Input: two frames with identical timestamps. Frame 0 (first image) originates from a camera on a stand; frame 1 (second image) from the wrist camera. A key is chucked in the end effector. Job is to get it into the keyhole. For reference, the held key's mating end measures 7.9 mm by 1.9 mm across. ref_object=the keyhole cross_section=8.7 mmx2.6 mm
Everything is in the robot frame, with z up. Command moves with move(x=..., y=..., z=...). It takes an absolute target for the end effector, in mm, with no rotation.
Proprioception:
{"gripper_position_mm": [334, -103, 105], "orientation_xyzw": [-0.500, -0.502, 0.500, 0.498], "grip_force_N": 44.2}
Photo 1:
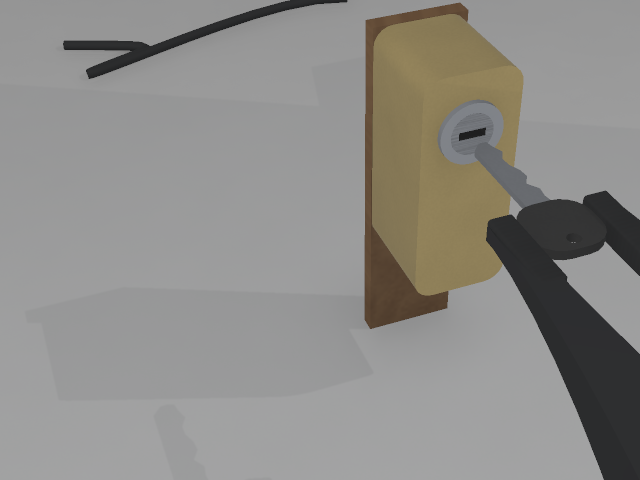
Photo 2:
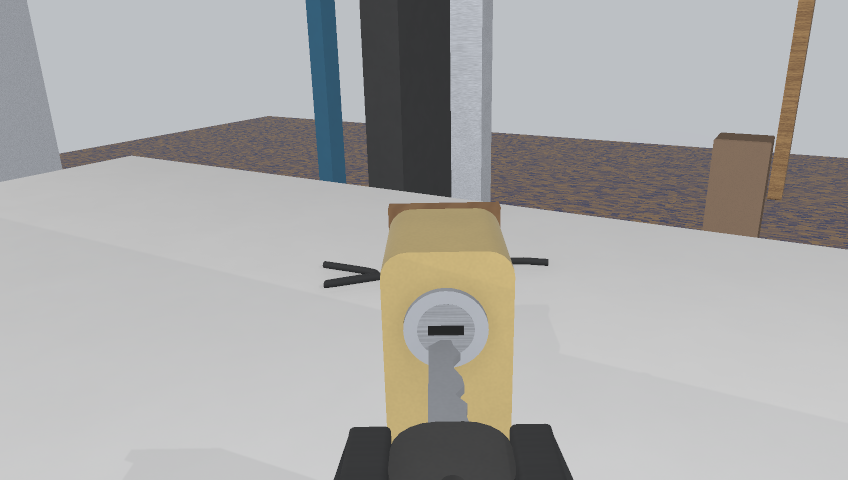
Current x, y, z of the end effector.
[334, -103, 105]

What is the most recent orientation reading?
[-0.500, -0.502, 0.500, 0.498]
